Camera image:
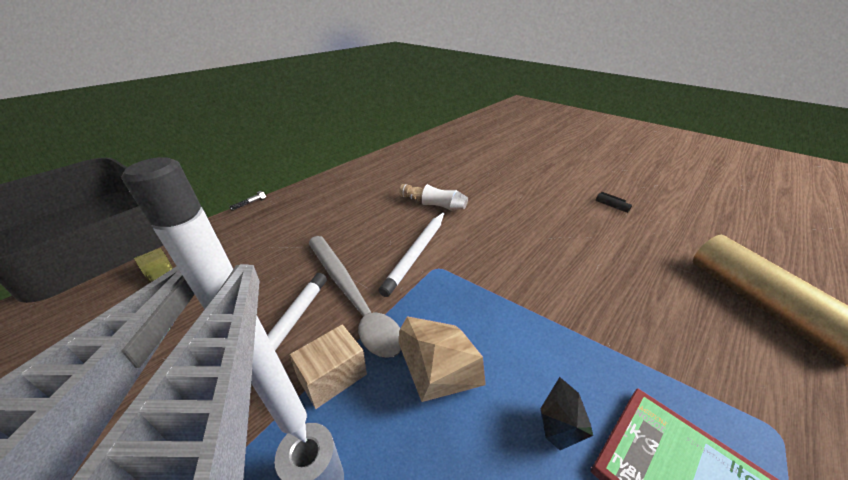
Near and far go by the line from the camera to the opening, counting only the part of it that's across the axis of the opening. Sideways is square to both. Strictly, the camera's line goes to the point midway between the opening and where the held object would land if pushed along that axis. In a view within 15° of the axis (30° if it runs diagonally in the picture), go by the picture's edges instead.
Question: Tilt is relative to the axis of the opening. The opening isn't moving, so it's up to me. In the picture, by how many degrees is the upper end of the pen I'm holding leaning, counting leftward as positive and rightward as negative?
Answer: 2.6°
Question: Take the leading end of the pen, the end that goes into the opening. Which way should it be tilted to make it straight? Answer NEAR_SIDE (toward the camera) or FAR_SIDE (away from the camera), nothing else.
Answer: FAR_SIDE
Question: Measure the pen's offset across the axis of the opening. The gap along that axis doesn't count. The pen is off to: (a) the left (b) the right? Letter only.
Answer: b
